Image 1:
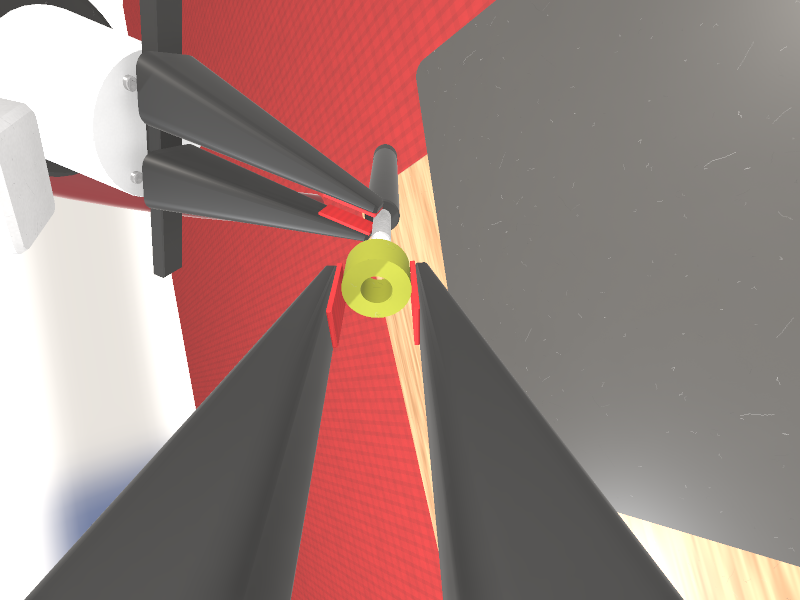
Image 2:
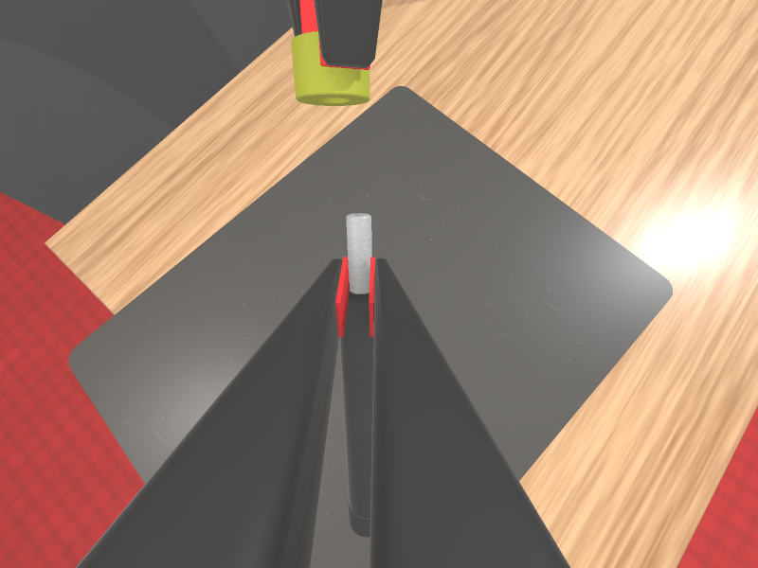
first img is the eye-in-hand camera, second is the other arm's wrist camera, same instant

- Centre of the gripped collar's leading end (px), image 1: [377, 267]
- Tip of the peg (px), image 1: [380, 241]
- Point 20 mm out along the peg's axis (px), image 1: [379, 269]
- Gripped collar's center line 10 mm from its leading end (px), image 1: [376, 286]
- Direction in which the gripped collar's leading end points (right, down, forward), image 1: [-0.02, -0.58, 0.82]
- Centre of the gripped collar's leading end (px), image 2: [333, 100]
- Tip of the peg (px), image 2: [358, 214]
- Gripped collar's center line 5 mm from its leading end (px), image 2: [332, 77]
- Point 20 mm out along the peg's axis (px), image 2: [356, 139]
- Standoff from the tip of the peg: 28.8 mm
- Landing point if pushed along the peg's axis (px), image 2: [339, 216]
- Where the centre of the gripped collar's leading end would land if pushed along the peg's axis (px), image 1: [380, 226]
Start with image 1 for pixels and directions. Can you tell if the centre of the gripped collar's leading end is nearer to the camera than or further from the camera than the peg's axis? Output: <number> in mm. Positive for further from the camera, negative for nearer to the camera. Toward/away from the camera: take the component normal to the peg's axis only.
-5.7
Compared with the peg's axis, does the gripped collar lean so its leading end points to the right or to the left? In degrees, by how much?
0°
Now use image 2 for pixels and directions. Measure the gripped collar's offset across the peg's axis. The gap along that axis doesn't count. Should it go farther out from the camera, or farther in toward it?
Farther out from the camera, 1.4 mm.
